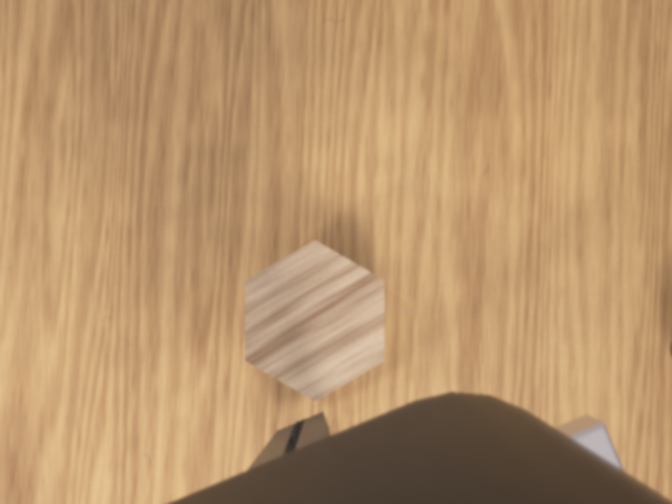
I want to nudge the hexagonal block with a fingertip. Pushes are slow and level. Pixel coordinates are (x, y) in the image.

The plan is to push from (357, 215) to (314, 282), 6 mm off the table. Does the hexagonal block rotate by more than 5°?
Yes.
